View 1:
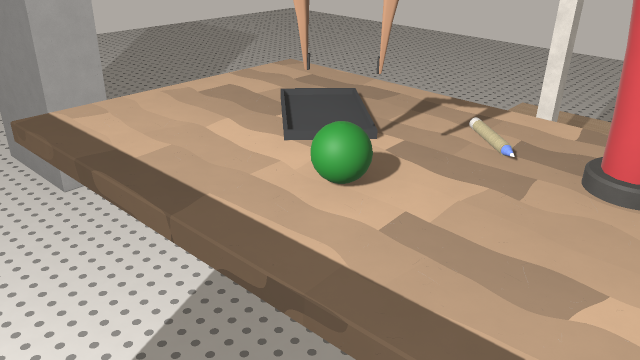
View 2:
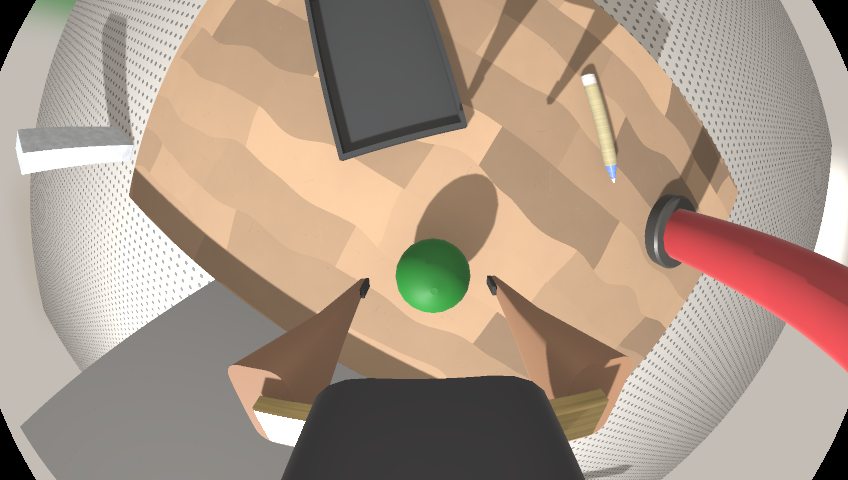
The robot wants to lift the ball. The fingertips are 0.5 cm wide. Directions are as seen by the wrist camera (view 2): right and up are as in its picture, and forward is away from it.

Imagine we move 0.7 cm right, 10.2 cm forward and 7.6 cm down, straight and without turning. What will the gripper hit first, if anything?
Nothing

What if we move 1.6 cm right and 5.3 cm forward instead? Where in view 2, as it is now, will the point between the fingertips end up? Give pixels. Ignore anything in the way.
(448, 271)

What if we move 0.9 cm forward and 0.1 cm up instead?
(427, 276)

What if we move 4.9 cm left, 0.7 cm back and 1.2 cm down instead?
(340, 302)

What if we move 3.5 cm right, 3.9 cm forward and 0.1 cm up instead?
(476, 272)

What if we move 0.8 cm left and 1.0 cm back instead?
(413, 284)

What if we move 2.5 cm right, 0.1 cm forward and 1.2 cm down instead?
(471, 300)

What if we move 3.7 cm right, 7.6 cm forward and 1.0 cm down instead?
(471, 279)
